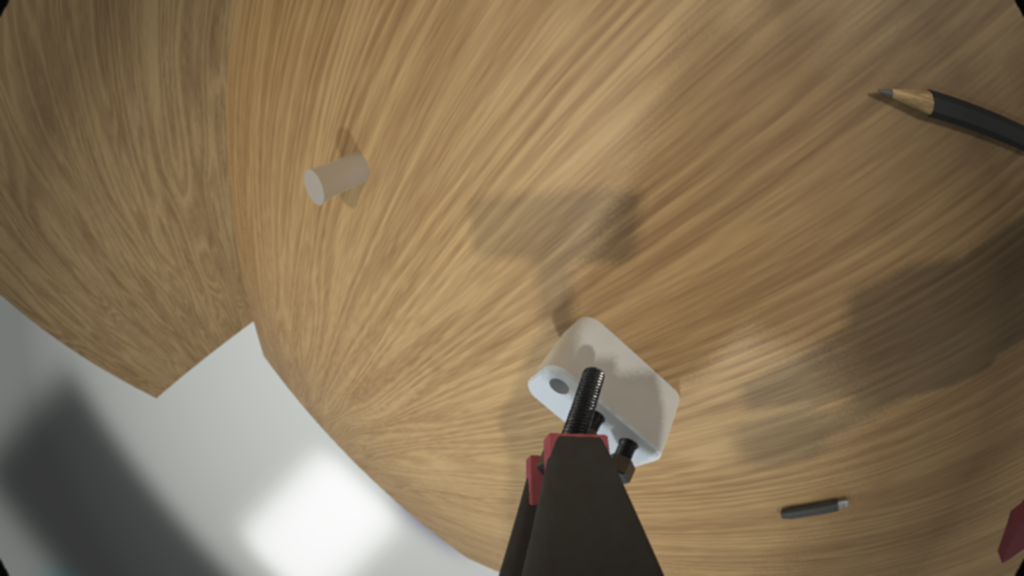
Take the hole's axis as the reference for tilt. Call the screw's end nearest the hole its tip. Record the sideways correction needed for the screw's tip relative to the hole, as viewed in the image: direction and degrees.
Right, 10°
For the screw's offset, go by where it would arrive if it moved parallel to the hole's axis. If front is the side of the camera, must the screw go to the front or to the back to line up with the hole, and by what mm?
To the back, 22.3 mm.
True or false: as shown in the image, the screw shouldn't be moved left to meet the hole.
False
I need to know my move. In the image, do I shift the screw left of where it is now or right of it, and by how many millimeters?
Left of it, 8.7 mm
